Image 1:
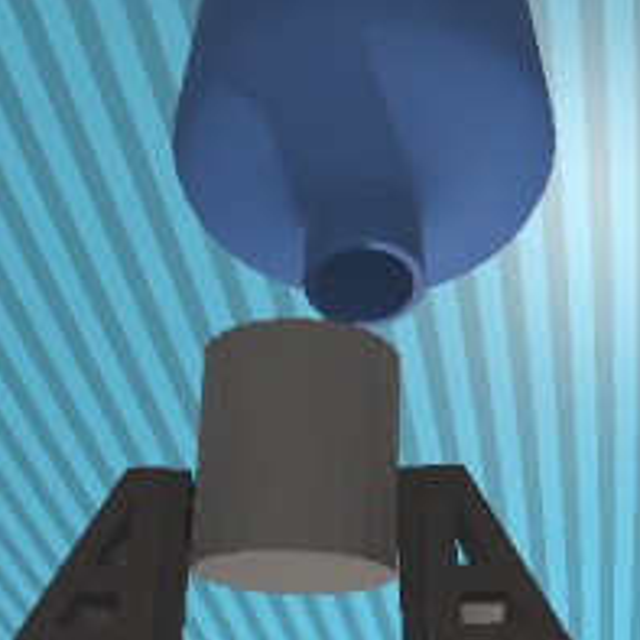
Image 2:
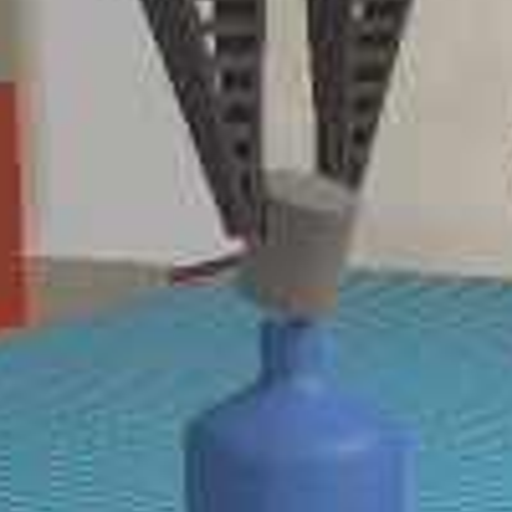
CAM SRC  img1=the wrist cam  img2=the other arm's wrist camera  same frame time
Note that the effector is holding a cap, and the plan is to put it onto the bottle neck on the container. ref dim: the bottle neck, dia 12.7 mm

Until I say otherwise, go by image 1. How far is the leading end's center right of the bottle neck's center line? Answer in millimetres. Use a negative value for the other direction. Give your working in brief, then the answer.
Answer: Leading end at (302, 358), bottle neck at (364, 285)
Gap along the axis ≈ 6.7 mm
Pushed straight on, it lands at (304, 313)
Its miss has a component of 59.1 px left
Scale that way ≈ 9.62 px/mm
Offset = 59.1 / 9.62 = 6.1 mm
Final answer: -6.1

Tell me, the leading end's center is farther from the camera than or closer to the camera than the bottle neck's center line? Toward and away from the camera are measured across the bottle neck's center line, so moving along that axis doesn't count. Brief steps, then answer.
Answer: Image 1: leading end at (302, 358), bottle neck at (364, 285)
Image 2: leading end at (283, 294), bottle neck at (290, 320)
Let g be the gap along the axis, d the offset away from image 1's camera, and s the offset to the right in image 1
s ≈ -6.1 mm
In image 1 it looks 7.4 mm out along the axis: 0.67 g + 0.74 d + 0.03 s = 7.4
In image 2 it looks 5.2 mm out along the axis: 0.98 g - 0.13 d + 0.14 s = 5.2
Solving: g = 6.7 mm, d = 4.2 mm
Final answer: Farther

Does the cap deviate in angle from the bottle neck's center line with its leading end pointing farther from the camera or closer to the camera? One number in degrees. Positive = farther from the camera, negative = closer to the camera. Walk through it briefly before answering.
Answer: If it were straight, the cap would be seen about 46° from end-on
It's seen about 67° from end-on
Its rear end leans 67 - 46 = 21° farther from the camera, so its leading end points closer to the camera
Final answer: -21
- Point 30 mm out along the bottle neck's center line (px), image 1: (365, 521)
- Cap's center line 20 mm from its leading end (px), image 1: (294, 550)
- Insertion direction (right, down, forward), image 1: [-0.03, -0.83, 0.56]
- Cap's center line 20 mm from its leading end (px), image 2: (307, 202)
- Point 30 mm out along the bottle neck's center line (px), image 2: (286, 172)
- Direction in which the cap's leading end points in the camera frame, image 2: [-0.22, 0.90, 0.37]
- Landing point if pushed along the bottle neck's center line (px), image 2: (284, 327)

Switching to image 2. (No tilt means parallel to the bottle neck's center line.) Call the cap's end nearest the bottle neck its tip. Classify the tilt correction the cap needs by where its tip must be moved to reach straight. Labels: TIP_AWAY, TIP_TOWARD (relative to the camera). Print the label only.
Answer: TIP_TOWARD

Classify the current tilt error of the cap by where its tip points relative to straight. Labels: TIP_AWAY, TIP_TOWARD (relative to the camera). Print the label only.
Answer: TIP_AWAY

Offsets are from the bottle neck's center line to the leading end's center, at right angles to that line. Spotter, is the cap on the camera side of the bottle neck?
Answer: Yes

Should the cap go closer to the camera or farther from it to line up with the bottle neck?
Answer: Farther

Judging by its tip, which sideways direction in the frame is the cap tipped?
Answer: Left
